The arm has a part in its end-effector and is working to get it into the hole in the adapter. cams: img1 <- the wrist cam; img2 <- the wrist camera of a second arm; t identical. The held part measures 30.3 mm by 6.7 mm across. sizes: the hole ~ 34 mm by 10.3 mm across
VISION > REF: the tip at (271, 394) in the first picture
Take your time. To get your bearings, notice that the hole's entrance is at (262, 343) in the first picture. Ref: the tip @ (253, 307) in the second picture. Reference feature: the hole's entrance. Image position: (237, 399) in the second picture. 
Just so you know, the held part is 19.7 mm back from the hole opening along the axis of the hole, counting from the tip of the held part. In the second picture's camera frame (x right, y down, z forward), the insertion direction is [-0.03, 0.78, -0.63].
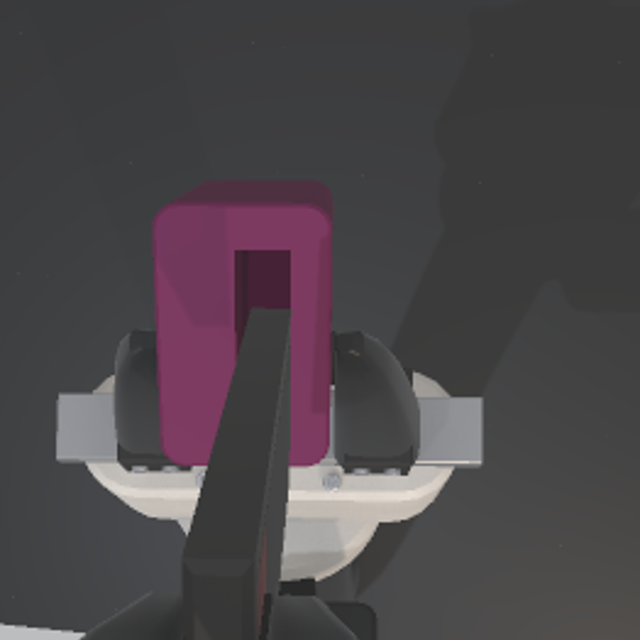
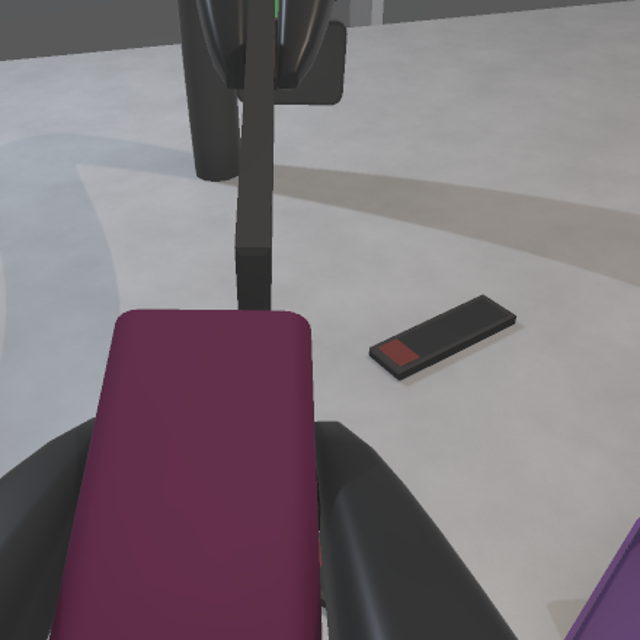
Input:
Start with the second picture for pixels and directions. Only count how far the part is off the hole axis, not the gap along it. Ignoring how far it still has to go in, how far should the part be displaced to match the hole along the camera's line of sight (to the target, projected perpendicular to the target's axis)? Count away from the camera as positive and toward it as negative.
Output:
+5.1 mm
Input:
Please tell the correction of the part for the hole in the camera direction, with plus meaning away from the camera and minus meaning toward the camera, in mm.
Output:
+5.1 mm
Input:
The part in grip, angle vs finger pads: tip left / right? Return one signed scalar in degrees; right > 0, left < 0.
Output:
0
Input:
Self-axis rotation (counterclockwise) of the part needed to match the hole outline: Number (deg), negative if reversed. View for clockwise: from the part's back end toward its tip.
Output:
1
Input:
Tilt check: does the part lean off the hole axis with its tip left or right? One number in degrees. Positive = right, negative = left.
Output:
0
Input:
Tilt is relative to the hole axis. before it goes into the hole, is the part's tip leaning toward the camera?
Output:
no
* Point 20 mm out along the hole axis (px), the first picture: (256, 366)
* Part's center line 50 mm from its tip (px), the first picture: (252, 506)
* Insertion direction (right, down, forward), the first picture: [0.03, -0.35, 0.94]
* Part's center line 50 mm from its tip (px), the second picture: (259, 152)
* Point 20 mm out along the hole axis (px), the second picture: (241, 323)
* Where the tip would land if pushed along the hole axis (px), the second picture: (251, 383)
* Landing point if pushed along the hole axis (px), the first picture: (276, 369)
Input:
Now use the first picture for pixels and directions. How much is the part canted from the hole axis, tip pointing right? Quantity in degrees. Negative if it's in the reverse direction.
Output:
0
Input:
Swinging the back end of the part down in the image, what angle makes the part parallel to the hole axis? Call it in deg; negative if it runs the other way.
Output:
-4
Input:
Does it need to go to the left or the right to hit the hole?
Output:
left
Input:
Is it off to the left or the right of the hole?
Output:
right
